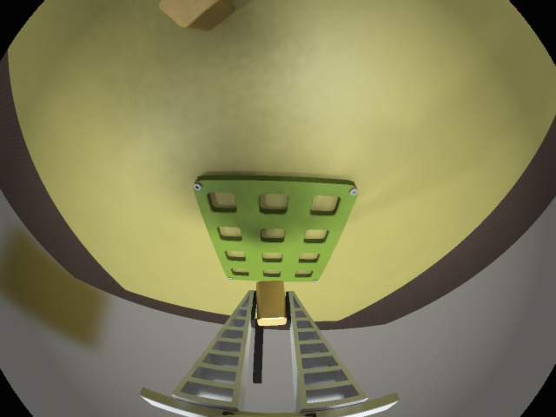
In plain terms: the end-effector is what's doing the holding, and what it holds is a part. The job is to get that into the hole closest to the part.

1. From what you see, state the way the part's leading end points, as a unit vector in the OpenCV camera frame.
[-0.07, -0.70, 0.71]

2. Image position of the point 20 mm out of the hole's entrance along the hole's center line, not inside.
(272, 253)

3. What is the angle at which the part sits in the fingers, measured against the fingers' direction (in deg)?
26

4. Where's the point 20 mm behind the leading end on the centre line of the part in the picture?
(271, 308)

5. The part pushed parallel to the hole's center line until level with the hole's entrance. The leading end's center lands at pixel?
(271, 236)

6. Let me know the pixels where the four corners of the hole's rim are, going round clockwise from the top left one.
(260, 228), (285, 229), (283, 243), (261, 242)

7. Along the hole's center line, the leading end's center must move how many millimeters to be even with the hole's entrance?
53.0 mm

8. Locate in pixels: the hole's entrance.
(272, 236)

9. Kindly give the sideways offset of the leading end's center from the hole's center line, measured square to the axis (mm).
1.2
